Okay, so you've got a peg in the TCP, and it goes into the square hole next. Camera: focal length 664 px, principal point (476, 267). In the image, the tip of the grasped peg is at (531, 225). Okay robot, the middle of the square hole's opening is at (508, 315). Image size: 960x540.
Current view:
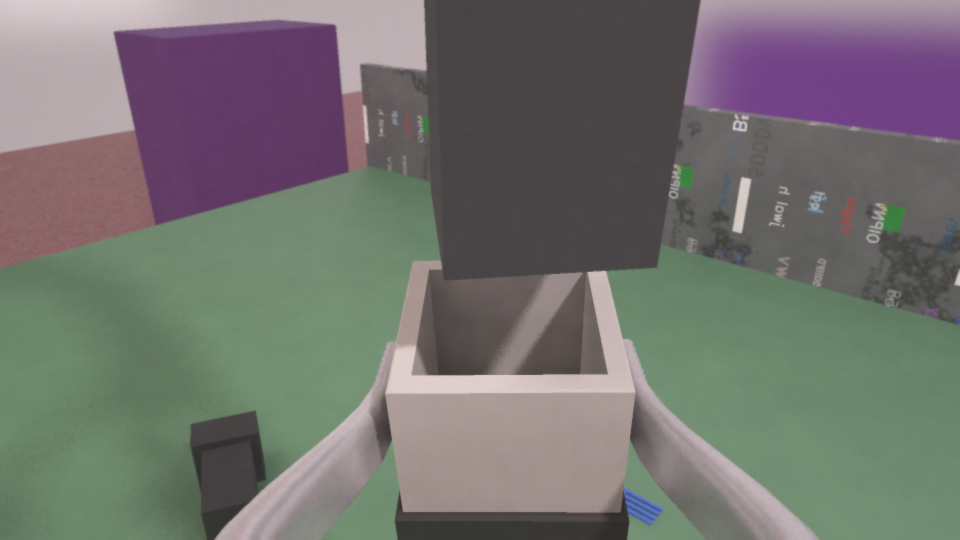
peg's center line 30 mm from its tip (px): (540, 46)
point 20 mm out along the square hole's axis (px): (506, 224)
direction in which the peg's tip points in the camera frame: [0.00, 0.86, 0.51]
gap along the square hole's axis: 20.5 mm
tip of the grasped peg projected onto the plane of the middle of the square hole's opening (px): (530, 319)
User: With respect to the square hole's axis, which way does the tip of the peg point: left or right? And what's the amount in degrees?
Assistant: left, 2°
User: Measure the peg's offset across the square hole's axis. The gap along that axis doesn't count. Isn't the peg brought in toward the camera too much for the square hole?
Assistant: Yes
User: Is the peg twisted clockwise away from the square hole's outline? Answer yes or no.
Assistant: No
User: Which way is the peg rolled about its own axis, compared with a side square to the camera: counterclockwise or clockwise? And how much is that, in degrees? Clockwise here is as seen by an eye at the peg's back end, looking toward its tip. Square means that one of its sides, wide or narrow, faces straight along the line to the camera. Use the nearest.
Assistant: counterclockwise, 12°
